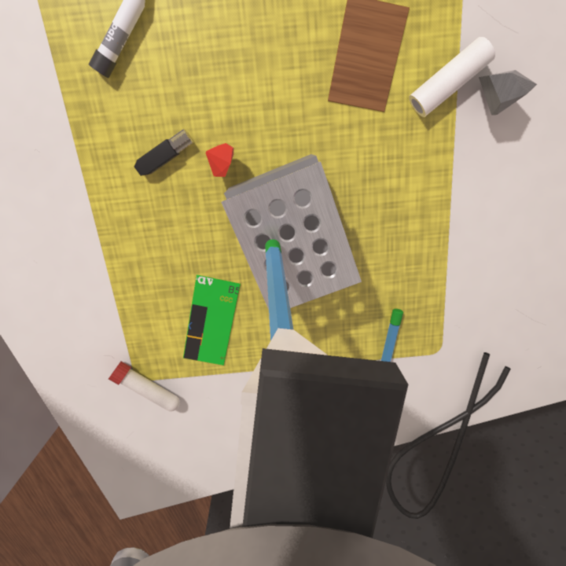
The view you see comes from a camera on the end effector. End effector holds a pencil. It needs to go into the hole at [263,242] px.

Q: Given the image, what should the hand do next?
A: Tilt the pencil's rear end 2 degrees left and 5 degrees up in the image, pivoting on its leading end. Shift the pencil 6 mm left and 1 mm up in the image. Then slide it straight in.
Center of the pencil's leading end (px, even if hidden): x=272, y=245
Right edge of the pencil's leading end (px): x=278, y=245
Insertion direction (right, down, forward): [-0.03, -0.34, 0.94]

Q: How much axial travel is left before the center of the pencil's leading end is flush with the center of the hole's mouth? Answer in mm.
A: Hard to tell from nearly end-on: roughly 0 to 22 mm. A look from the side would help.
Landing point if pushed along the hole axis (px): x=272, y=243
